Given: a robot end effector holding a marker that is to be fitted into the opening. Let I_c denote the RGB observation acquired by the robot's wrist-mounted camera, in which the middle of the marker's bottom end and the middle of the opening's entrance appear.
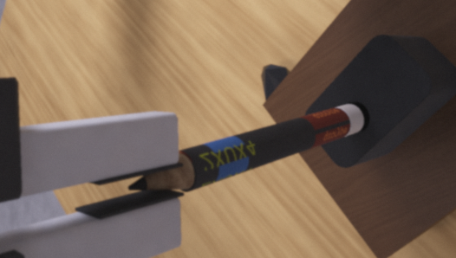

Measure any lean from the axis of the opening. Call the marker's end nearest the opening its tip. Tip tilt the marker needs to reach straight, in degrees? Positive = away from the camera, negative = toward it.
+4°
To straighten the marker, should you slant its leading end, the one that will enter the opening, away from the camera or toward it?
away
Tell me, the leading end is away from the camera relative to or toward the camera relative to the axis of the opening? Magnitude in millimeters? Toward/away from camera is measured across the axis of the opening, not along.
toward, 0.2 mm
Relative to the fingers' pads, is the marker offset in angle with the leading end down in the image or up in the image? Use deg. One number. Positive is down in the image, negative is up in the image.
-4
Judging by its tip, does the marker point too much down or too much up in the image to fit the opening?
up
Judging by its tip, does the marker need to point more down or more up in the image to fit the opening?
down
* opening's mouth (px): (354,117)
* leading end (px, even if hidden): (351,118)
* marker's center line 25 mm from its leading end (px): (315,129)
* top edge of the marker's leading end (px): (348,106)
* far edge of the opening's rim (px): (340,119)
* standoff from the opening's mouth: 2.9 mm
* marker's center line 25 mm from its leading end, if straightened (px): (318,124)
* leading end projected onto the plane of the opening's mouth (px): (355,117)
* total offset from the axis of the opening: 0.3 mm
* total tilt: 5 deg
